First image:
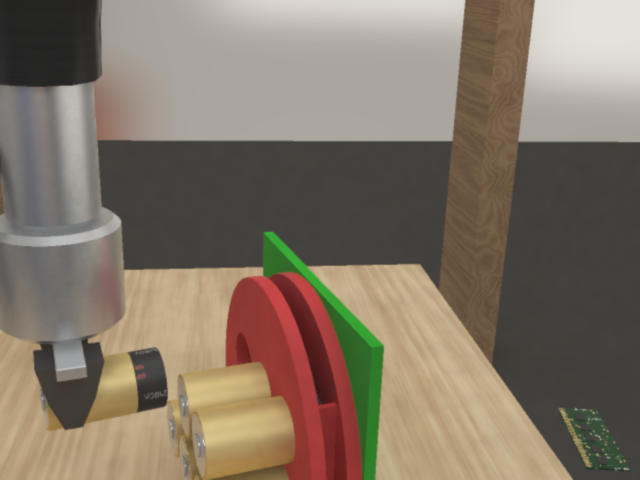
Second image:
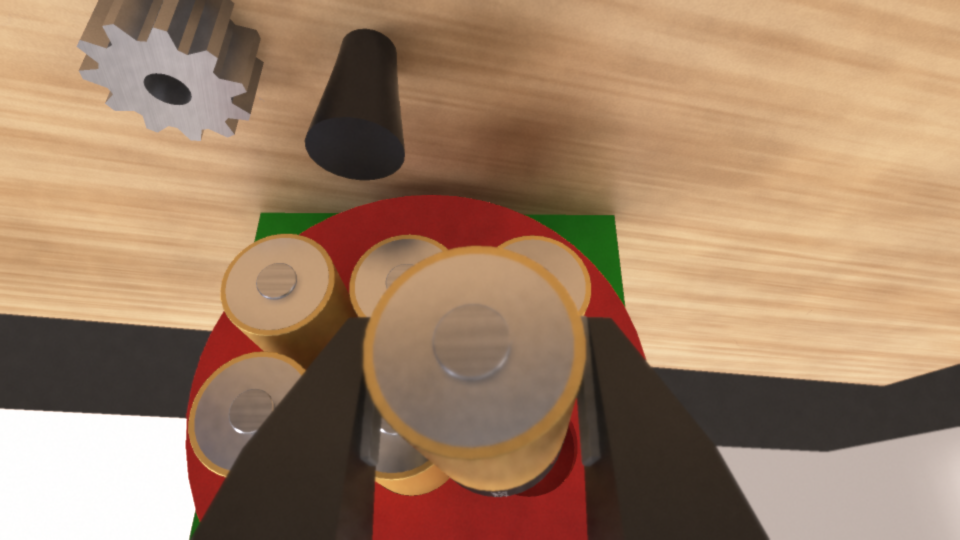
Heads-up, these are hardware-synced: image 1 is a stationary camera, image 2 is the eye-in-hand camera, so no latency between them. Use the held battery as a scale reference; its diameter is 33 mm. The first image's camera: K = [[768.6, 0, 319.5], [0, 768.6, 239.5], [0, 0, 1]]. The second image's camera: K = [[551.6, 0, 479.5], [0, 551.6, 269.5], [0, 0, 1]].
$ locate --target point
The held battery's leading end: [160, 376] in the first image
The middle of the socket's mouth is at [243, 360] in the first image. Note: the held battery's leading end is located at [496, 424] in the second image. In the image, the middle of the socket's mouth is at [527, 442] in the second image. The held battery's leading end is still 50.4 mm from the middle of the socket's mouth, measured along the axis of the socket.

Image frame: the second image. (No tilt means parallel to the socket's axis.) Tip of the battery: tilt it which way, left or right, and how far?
4.9° to the left
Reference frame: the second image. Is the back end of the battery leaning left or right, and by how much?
Left, 4.9°
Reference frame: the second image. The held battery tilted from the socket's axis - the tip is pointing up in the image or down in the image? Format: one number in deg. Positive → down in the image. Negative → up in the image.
0.0
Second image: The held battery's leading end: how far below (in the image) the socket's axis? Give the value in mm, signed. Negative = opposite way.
4
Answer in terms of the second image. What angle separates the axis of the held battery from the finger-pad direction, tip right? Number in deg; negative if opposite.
4.9
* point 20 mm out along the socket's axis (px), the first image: [210, 365]
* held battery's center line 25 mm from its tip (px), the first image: [114, 385]
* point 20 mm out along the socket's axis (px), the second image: [532, 430]
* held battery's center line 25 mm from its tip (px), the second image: [489, 400]
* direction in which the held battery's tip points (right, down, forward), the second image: [0.09, 0.45, 0.89]
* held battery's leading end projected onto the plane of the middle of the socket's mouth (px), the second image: [492, 455]
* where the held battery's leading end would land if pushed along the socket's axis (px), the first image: [249, 363]
